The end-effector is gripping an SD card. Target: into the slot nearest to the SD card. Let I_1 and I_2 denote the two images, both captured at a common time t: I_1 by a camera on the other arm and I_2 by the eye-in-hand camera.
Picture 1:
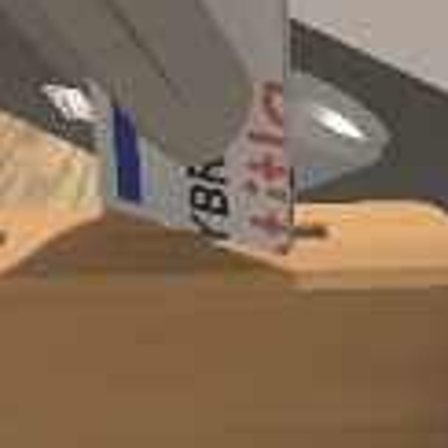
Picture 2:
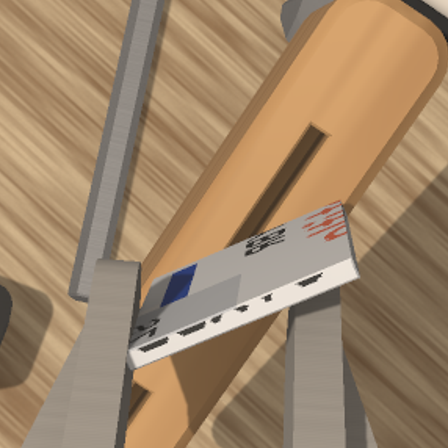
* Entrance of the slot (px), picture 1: (223, 232)
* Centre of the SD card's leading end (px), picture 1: (193, 226)
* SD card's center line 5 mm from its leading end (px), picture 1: (191, 188)
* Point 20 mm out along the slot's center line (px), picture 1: (229, 73)
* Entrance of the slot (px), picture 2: (261, 216)
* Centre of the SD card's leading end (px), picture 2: (248, 247)
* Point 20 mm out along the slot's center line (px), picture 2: (265, 239)
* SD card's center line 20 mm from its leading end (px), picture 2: (242, 287)
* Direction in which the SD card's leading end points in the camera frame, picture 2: [0.13, -0.26, 0.96]
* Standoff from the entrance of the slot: 1.4 mm
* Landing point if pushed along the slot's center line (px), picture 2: (248, 245)
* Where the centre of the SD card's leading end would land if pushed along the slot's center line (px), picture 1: (193, 237)
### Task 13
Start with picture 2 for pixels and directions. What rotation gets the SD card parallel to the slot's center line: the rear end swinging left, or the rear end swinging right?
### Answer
Right
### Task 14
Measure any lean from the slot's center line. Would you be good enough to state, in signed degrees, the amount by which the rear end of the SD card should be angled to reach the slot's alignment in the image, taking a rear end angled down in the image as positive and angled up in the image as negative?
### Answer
-4°
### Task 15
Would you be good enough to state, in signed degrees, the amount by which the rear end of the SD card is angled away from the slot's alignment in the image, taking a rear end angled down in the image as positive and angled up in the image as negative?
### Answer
+4°
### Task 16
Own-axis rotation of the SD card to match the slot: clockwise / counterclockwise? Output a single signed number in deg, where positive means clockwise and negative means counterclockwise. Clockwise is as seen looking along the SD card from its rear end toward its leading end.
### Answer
-32
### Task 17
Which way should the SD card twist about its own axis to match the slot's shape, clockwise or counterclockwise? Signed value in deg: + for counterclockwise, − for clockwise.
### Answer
+32
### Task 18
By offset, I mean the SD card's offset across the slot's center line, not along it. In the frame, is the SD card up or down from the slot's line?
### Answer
It's down from the line in the frame.
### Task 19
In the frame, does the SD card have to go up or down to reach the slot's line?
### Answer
It has to go up in the frame.
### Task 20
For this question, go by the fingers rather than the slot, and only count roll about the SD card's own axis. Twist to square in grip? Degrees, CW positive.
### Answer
+28°
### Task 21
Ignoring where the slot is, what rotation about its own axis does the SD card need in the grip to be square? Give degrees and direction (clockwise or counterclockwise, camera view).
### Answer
28° clockwise
